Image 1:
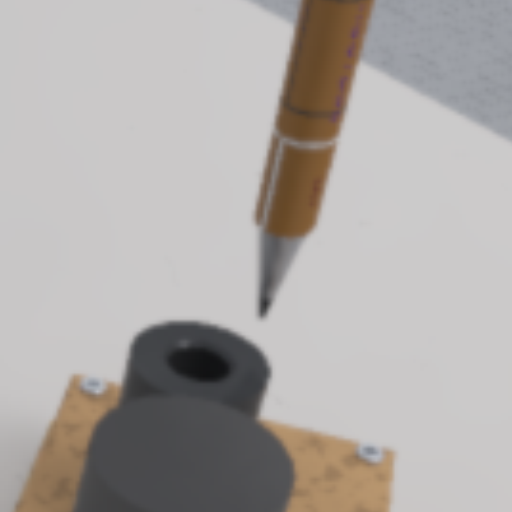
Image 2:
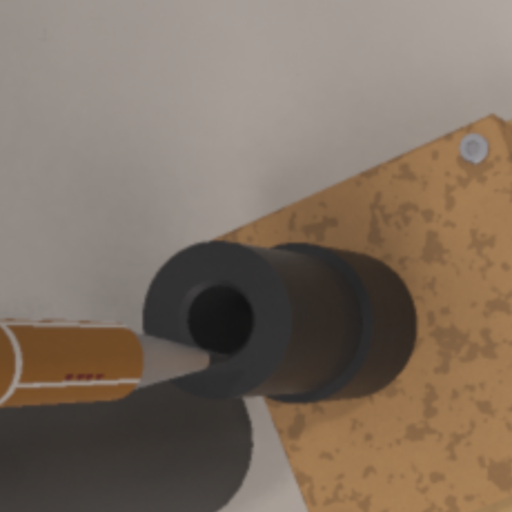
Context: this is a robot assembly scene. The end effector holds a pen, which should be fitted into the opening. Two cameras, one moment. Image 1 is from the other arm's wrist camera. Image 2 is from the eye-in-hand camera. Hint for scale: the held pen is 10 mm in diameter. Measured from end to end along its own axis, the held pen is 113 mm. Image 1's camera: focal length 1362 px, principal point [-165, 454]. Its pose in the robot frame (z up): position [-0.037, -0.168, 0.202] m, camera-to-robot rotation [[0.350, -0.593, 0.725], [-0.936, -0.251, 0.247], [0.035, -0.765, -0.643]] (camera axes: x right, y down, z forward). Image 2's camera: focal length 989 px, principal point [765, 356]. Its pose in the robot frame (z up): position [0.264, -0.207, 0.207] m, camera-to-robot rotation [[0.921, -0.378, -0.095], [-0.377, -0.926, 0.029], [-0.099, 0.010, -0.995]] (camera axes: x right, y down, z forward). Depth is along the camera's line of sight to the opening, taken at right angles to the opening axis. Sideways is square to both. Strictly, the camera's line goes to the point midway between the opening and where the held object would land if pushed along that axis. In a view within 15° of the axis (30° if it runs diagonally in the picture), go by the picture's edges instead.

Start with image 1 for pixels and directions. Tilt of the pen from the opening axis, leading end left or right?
Right

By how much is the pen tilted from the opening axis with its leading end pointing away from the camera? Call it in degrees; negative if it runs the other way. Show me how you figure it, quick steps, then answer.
If it were straight, the pen would be seen about 58° from end-on
It's seen about 53° from end-on
Its rear end leans 58 - 53 = 5° closer to the camera, so its leading end points farther from the camera
=> +5

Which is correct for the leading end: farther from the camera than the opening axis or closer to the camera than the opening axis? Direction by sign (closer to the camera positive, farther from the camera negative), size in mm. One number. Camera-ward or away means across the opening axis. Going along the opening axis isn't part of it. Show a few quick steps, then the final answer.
Image 1: leading end at [261, 318], opening at [199, 360]
Image 2: leading end at [226, 358], opening at [216, 320]
Let g be the gap along the axis, d the offset away from image 1's camera, and s the offset to the right in image 1
s ≈ 8.3 mm
In image 1 it looks 9.5 mm out along the axis: 0.83 g + 0.56 d - 0.01 s = 9.5
In image 2 it looks -1.4 mm out along the axis: 0.57 g - 0.75 d - 0.34 s = -1.4
Solving: g = 8.5 mm, d = 4.5 mm
=> -4.5
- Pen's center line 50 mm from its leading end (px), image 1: [324, 54]
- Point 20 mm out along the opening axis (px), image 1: [224, 264]
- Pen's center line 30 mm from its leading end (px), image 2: [41, 361]
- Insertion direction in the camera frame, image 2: [0.10, -0.01, 1.00]
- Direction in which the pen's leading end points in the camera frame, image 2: [0.19, -0.01, 0.98]
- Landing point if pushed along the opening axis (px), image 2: [261, 358]
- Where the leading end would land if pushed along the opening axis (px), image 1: [250, 357]

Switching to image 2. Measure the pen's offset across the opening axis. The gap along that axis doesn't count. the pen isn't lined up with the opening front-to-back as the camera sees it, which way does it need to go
back, away from the camera
